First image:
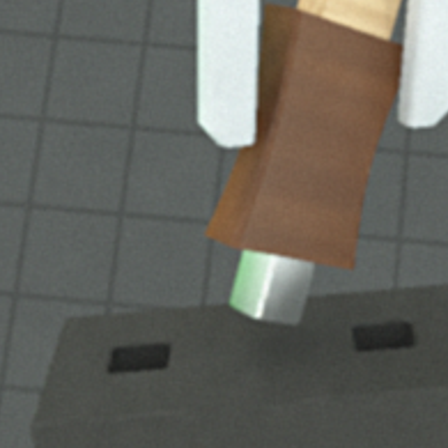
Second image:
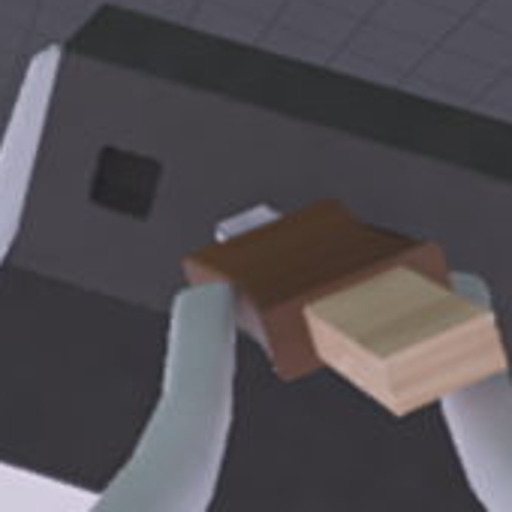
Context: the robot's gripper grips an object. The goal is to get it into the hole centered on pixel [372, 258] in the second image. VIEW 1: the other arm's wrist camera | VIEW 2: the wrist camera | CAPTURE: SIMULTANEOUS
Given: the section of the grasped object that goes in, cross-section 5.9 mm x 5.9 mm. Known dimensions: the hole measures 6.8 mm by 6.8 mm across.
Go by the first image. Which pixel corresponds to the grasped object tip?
(263, 315)
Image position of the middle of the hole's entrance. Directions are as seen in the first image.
(383, 334)
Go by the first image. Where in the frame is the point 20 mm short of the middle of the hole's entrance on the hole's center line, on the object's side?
(373, 162)
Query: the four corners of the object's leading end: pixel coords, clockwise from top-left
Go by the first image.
(227, 304), (269, 310), (300, 326), (257, 320)
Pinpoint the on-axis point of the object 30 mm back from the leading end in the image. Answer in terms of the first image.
(338, 42)
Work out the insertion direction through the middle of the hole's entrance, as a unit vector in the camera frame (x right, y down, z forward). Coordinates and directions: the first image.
[0.08, 0.88, 0.46]
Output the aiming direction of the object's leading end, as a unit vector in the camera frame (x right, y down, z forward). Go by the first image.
[-0.27, 0.95, 0.19]
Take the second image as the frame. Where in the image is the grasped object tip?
(247, 241)
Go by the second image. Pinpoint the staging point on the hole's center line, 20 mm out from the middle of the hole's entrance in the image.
(363, 335)
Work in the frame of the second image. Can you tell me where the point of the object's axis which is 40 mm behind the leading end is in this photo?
(399, 335)
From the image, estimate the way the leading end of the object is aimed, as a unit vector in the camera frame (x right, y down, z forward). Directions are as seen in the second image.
[-0.26, -0.11, 0.96]
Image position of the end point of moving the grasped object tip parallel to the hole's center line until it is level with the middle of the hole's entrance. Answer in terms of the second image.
(252, 228)
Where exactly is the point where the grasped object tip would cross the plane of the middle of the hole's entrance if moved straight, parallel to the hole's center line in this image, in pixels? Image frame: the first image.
(267, 347)
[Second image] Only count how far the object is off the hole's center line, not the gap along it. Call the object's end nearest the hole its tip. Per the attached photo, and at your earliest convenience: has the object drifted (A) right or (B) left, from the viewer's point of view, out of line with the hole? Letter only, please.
B
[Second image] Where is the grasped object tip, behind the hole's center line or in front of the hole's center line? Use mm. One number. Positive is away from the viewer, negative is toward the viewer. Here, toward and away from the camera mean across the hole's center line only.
0
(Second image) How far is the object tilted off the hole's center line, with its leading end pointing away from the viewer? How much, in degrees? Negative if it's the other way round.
14.5
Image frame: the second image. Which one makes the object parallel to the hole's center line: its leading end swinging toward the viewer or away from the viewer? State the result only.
toward
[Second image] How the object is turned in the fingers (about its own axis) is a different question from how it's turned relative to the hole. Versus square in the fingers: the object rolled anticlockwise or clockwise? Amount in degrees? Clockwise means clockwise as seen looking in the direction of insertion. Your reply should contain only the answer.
anticlockwise, 15.0 deg
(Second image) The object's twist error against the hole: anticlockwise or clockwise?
The twist error is anticlockwise.
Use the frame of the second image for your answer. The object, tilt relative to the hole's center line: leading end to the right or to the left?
left
